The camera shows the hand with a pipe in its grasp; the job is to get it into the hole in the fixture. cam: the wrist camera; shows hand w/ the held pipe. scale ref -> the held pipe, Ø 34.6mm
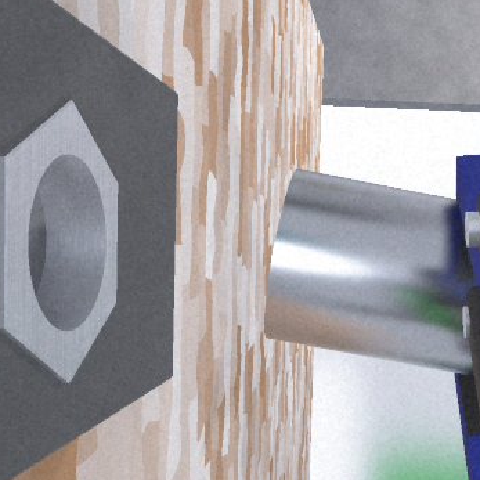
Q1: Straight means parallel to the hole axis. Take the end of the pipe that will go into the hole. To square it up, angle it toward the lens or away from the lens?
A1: Away from the lens
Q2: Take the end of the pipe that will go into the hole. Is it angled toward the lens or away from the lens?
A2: Toward the lens
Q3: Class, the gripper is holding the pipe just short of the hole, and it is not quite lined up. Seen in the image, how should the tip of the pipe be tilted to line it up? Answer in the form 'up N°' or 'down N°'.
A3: down 8°
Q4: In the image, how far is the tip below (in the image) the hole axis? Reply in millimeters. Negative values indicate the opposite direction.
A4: 0.2
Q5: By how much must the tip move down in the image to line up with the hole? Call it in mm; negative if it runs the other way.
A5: -0.2
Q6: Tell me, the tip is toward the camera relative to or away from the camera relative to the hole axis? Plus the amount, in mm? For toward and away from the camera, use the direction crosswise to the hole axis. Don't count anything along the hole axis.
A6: Away, 2.0 mm
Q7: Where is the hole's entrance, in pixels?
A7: (72, 243)
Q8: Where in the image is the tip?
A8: (283, 253)
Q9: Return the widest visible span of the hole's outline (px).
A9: 177 px
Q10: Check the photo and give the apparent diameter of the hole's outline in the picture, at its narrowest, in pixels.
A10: 77 px
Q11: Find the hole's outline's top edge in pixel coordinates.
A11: (73, 155)
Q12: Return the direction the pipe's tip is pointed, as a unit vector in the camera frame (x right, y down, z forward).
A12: [-0.98, -0.18, -0.04]
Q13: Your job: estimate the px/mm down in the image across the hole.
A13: 5.0
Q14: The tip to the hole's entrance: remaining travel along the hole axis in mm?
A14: 41.7 mm
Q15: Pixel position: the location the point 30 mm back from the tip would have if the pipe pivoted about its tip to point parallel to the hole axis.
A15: (431, 259)
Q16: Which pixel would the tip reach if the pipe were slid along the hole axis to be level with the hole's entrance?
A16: (76, 244)
